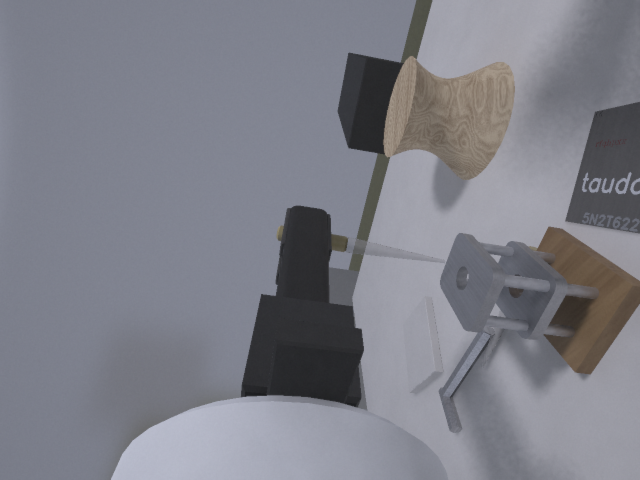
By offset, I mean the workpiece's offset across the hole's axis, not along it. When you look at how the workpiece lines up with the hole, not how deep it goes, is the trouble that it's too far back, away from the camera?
Yes
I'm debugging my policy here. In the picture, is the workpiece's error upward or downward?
Upward
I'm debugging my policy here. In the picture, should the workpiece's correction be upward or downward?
Downward
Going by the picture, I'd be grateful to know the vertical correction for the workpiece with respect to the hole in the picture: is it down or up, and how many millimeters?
Down, 6.7 mm
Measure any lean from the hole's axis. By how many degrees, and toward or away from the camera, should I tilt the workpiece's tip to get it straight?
8.1 degrees, away from the camera.
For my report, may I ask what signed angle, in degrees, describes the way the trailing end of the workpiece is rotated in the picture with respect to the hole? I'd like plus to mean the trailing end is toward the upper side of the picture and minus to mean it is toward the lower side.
+1.6°
